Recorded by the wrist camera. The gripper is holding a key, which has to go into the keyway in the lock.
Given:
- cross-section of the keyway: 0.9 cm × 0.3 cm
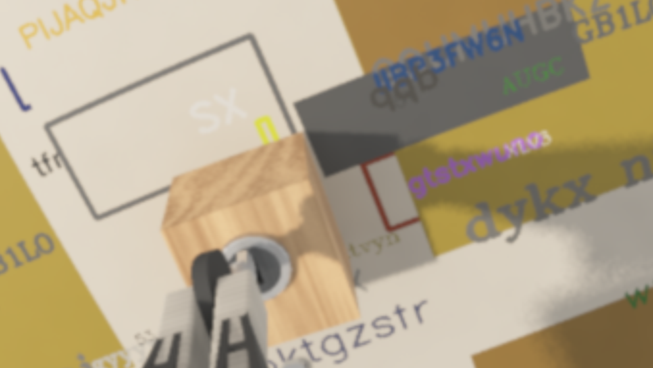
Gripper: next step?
Tilt the key's back end 11° right and 15° farther from the camera, pivoting on its tip. Roll it 2° counterclockwise, as seen from its back end. Move the key 1 mm right and 4 mm farther from the camera. Then push it straight in.

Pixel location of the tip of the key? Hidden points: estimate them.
(248, 262)

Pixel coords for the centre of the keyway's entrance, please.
(253, 271)

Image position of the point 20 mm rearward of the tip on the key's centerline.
(232, 281)

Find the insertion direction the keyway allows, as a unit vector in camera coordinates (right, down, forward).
[-0.02, -0.49, 0.87]

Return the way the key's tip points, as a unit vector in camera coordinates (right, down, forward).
[0.16, -0.24, 0.96]

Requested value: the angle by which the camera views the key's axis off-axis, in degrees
17

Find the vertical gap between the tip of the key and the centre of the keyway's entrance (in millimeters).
3

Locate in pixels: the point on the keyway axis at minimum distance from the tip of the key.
(253, 276)

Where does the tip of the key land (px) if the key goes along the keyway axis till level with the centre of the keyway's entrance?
(248, 257)
